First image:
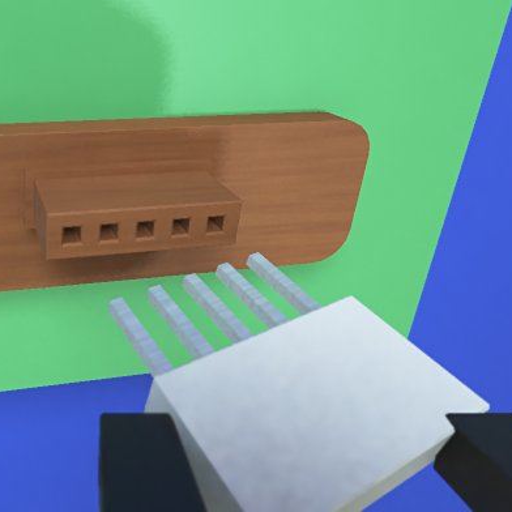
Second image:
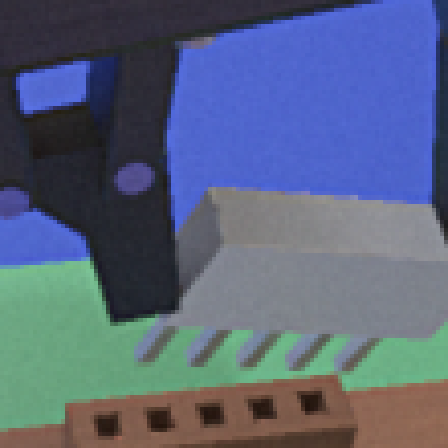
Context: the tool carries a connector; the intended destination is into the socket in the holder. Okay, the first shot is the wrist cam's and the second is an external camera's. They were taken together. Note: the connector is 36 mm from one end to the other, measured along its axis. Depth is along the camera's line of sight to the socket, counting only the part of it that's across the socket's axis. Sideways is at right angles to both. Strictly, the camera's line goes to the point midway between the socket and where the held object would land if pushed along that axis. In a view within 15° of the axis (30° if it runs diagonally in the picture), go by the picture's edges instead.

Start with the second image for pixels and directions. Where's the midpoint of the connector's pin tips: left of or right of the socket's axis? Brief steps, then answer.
Leading end at (244, 361), socket at (212, 413)
Gap along the axis ≈ 14.3 mm
Pushed straight in, it lands at (231, 422)
Its miss has a component of 20.4 px right
Scale that way ≈ 6.68 px/mm
Offset = 20.4 / 6.68 = 3.1 mm
=> Right

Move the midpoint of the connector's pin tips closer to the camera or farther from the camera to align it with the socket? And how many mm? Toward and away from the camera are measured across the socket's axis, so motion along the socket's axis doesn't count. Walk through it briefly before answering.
The second image: leading end at (244, 361), socket at (212, 413)
The first image: leading end at (188, 279), socket at (146, 230)
Let g be the gap along the axis, d the offset away from the second image's camera, and s the offset to the right in the second image
s ≈ 3.1 mm
In the second image it looks 8.3 mm out along the axis: 0.63 g + 0.78 d - 0.01 s = 8.3
In the first image it looks 11.2 mm out along the axis: 0.62 g - 0.4 d + 0.68 s = 11.2
Solving: g = 14.2 mm, d = -0.8 mm
=> 0.8 mm farther

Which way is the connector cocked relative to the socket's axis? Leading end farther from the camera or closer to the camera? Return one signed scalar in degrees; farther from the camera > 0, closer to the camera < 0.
+4
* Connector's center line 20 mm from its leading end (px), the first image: (277, 375)
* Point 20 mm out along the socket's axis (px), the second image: (229, 327)
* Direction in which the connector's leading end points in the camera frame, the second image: [-0.33, 0.51, 0.80]
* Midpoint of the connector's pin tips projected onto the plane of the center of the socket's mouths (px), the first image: (156, 237)

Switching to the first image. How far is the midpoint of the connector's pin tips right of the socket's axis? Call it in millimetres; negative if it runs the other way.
+0.8

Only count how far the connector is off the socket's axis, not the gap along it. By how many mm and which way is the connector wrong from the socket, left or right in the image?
0.8 mm right
